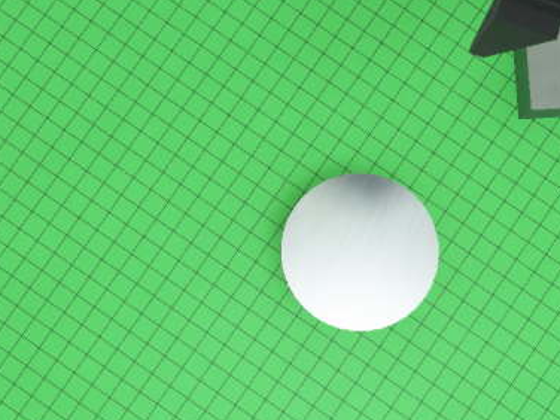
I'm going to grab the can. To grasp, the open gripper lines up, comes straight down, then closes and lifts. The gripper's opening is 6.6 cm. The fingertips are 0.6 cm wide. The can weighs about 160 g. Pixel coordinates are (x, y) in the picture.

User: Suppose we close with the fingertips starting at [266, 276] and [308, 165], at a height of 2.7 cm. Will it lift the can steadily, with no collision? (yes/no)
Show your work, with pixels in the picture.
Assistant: Way in: clear.
The fingers overlap it by 0.8 cm from their tips.
They only catch its edge, so the first finger pushes it aside.
Answer: no
